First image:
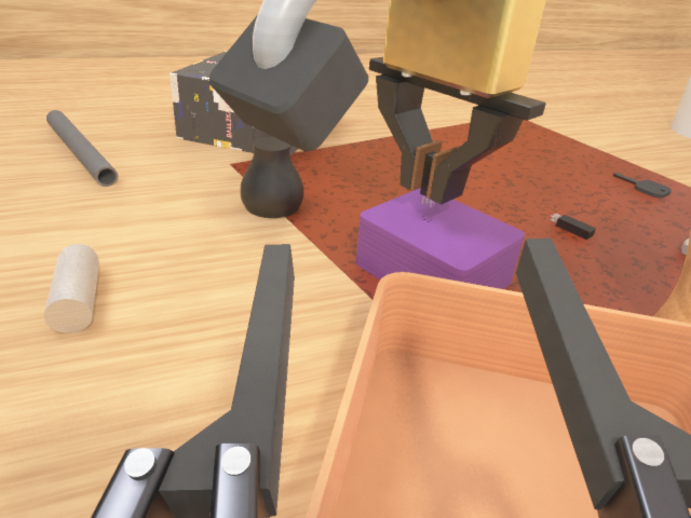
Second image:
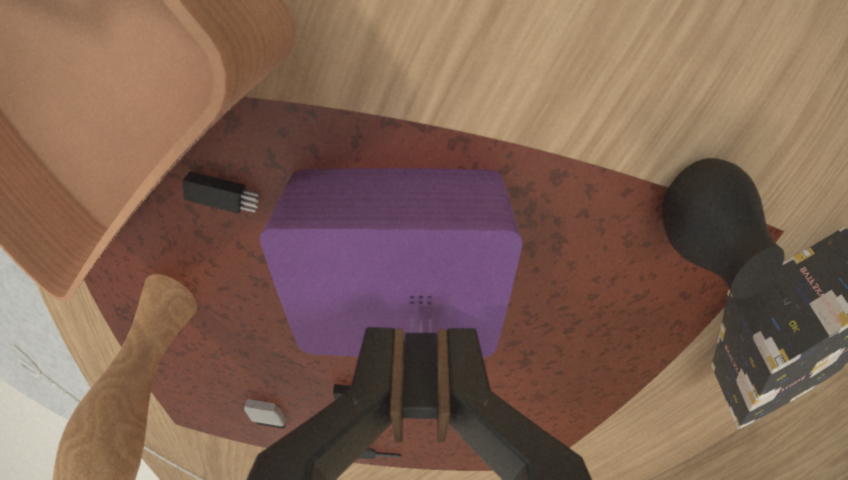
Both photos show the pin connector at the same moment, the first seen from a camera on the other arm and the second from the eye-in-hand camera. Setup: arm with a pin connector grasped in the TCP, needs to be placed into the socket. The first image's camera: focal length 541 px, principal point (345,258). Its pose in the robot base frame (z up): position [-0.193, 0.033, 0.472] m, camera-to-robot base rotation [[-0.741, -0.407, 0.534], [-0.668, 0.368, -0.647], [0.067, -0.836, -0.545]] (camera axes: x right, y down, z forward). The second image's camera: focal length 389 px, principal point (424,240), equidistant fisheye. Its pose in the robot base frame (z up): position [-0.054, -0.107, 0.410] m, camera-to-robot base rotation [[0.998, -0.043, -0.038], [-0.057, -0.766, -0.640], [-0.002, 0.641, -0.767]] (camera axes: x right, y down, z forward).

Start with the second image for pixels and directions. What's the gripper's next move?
It's lined up and straight, so slide it straight in.
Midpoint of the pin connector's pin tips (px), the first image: (428,204)
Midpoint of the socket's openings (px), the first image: (425,218)
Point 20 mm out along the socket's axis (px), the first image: (431,185)
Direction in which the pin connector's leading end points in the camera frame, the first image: [-0.06, 0.83, 0.55]
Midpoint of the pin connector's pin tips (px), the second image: (421,322)
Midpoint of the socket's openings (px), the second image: (421,300)
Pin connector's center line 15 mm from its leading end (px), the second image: (420,367)
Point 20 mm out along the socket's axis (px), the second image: (420,356)
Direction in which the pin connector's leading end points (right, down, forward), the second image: [0.00, -0.63, 0.78]
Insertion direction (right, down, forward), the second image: [0.00, -0.64, 0.77]
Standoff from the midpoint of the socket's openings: 8.5 mm
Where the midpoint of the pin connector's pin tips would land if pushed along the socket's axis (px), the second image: (421,300)
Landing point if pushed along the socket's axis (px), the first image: (425,218)
